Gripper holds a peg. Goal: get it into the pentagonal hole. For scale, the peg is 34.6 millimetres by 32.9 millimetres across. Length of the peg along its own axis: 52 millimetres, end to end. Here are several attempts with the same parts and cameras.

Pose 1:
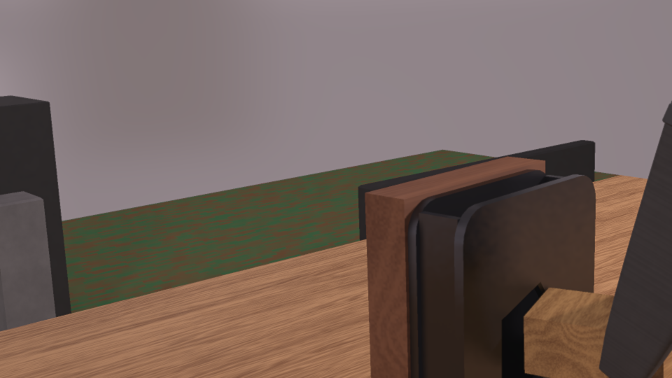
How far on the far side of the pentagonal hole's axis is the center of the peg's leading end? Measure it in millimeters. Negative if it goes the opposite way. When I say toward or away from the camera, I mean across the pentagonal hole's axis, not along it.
+5.2
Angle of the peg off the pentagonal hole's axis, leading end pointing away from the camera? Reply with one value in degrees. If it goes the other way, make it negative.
-4
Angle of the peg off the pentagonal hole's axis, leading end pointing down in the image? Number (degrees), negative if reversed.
+5
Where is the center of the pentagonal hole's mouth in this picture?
(529,340)
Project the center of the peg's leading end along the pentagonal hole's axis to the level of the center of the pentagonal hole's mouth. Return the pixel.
(538,333)
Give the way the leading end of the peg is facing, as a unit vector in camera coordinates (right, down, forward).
[-0.77, -0.05, 0.64]

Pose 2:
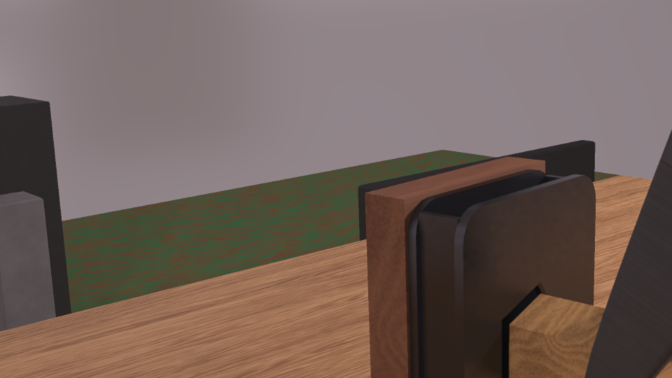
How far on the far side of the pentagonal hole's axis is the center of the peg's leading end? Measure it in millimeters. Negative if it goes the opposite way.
0.0
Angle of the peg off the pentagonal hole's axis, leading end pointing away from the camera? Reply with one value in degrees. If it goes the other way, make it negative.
0
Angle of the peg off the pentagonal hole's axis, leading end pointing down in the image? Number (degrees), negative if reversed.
0
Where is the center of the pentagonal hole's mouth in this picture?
(529,340)
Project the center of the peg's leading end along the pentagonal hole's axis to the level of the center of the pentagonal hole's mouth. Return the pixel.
(529,340)
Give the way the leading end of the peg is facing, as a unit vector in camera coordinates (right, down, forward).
[-0.71, -0.12, 0.70]

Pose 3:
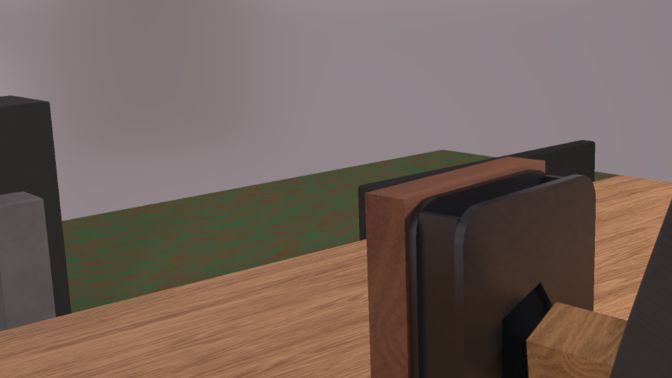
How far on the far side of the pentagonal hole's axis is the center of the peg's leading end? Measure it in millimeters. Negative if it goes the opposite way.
+3.3
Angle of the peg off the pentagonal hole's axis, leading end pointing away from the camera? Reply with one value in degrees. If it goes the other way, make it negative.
-1
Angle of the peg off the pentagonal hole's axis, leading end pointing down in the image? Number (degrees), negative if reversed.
-1
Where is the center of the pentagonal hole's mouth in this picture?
(529,340)
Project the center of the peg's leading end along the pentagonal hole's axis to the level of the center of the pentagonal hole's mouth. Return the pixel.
(533,344)
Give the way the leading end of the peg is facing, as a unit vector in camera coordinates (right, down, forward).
[-0.71, -0.15, 0.69]

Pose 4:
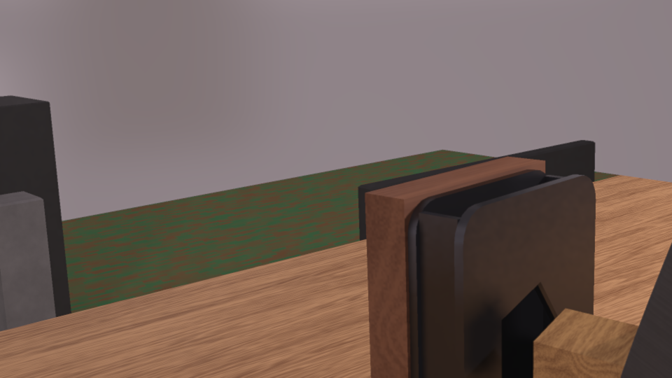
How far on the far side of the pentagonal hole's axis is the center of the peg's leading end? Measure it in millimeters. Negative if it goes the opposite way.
-5.3
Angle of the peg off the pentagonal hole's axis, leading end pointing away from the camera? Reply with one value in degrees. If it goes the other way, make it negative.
0
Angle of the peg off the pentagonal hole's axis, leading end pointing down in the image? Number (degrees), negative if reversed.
0
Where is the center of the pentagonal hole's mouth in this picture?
(529,340)
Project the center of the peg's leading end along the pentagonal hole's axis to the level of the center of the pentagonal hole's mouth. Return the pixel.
(520,347)
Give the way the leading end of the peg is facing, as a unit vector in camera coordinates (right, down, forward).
[-0.71, -0.13, 0.69]

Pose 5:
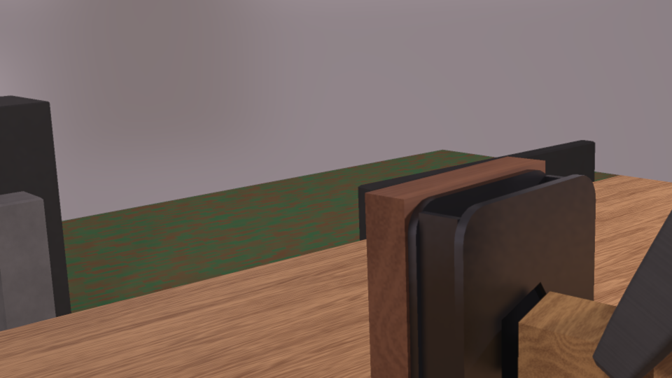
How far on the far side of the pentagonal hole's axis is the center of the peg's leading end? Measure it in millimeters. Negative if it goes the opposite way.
-1.3
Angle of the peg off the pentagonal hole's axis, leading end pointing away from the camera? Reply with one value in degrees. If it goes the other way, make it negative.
0
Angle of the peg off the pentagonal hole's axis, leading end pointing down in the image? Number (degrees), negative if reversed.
0
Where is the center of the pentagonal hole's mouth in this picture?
(529,340)
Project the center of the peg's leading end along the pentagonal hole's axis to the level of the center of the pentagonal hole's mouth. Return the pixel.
(529,336)
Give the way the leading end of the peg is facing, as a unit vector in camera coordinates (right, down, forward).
[-0.71, -0.12, 0.70]

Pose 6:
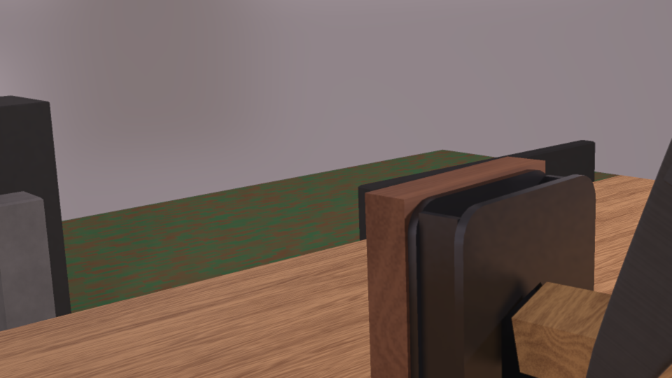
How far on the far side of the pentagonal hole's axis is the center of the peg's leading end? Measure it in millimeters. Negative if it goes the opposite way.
-3.2
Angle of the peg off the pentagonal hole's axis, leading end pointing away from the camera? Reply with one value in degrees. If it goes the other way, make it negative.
+10
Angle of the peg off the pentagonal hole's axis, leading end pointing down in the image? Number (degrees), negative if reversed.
0
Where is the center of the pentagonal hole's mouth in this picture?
(529,340)
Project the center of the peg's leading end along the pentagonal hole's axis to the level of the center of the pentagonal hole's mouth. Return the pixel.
(528,326)
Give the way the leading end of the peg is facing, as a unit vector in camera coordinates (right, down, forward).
[-0.58, -0.08, 0.81]

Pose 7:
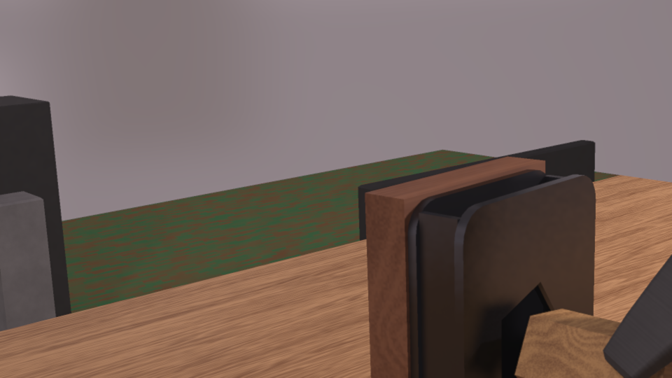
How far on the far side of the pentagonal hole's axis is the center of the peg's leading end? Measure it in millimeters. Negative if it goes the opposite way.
-6.3
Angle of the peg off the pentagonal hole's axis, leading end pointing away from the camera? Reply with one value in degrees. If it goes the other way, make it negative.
0
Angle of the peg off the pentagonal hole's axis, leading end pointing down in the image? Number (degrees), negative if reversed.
0
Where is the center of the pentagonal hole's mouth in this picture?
(529,340)
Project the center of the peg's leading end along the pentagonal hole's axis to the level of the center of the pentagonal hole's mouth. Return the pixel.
(519,345)
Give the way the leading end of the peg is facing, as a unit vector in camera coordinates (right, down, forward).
[-0.71, -0.12, 0.70]

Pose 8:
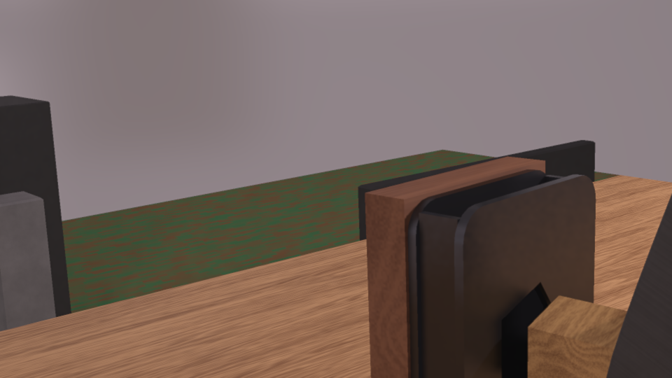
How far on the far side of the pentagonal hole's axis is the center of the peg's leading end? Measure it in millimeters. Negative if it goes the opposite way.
+2.1
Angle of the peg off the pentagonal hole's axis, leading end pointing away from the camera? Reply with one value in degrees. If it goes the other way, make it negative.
0
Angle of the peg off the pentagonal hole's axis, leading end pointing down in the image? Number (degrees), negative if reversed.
0
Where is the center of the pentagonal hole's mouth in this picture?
(529,340)
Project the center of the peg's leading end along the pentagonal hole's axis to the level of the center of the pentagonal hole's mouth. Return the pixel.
(533,338)
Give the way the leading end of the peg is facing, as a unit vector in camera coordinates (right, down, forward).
[-0.71, -0.12, 0.70]
